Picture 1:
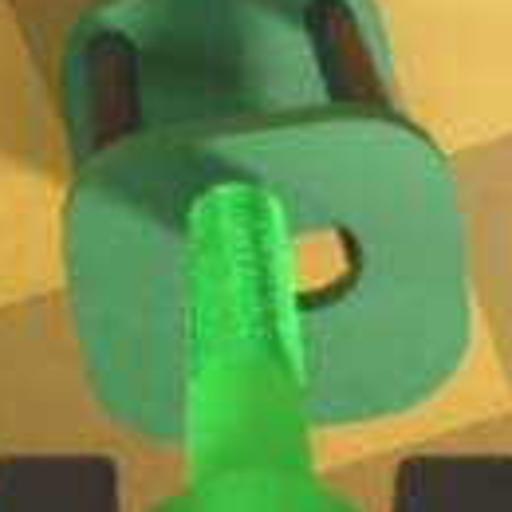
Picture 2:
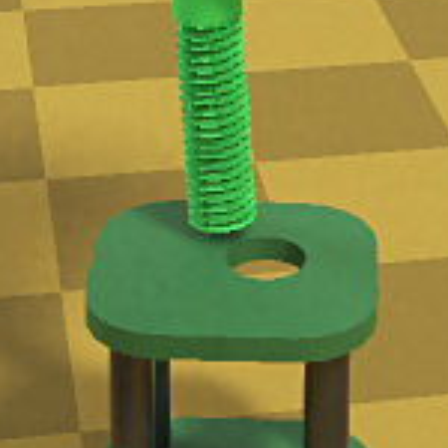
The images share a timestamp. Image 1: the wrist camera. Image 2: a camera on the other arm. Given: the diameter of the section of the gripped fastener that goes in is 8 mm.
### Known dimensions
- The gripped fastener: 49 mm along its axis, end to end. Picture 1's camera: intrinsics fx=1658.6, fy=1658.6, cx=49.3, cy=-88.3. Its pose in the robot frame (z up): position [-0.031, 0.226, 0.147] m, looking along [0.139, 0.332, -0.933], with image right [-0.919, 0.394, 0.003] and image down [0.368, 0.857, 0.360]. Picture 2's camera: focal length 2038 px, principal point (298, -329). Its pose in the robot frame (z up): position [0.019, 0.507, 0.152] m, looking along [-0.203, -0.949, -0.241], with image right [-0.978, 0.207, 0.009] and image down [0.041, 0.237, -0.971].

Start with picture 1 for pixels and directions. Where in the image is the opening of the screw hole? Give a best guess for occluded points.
(307, 264)
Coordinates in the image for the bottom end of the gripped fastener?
(236, 224)
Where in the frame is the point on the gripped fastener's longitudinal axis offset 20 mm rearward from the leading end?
(243, 366)
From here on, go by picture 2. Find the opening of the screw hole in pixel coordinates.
(266, 257)
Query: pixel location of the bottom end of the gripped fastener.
(222, 219)
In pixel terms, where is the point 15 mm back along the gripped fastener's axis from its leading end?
(213, 95)
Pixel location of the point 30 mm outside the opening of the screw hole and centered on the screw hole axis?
(267, 10)
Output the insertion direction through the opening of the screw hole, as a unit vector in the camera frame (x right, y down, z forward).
[-0.01, 0.97, 0.24]
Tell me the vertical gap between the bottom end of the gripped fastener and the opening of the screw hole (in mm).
1.6
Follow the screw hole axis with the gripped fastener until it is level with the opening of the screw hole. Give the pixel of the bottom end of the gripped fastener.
(222, 231)
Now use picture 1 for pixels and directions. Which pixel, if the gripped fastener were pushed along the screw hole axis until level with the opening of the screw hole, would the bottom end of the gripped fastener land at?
(233, 214)
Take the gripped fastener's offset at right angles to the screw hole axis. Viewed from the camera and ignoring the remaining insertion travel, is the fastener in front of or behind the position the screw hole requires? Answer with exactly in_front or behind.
in_front
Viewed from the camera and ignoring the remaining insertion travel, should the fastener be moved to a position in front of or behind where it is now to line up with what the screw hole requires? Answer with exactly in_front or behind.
behind
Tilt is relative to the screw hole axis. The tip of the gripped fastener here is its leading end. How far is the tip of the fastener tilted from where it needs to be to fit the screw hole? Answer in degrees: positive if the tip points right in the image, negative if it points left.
+4°
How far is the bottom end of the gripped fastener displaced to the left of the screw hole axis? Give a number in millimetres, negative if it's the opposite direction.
4.8
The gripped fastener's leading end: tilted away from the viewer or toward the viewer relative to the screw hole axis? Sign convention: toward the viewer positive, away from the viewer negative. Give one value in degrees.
-5
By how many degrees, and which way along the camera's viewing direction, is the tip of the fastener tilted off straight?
5° away from the camera
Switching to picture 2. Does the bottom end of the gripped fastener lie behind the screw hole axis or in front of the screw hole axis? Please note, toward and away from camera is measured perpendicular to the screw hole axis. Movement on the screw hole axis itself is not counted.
behind
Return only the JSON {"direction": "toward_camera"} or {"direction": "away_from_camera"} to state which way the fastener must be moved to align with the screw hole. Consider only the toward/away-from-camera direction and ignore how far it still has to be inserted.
{"direction": "toward_camera"}
